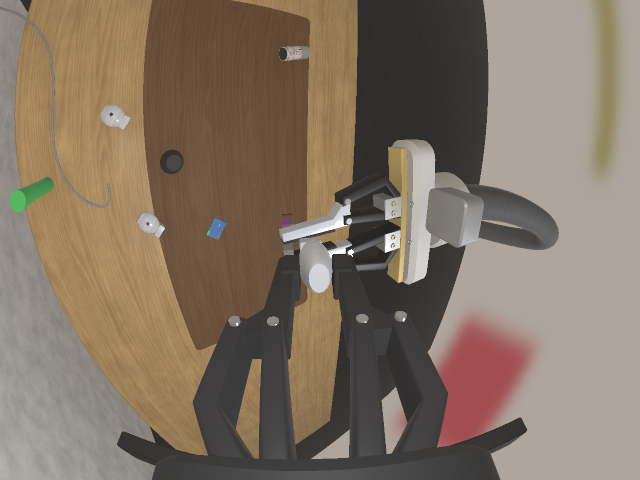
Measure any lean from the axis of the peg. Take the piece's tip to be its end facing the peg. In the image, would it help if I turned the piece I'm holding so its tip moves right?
Yes
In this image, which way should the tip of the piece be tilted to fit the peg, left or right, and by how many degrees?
Right, 2 degrees
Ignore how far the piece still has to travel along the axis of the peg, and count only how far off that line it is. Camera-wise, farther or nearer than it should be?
Nearer
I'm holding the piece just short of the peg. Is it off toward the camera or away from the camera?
It's off toward the camera.
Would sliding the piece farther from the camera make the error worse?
No
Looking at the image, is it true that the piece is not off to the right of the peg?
No
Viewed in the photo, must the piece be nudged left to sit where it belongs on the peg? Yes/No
Yes
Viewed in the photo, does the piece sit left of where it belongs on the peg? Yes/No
No
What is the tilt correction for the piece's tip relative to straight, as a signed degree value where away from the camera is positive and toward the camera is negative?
-6°
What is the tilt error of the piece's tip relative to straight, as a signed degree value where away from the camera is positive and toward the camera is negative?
+6°
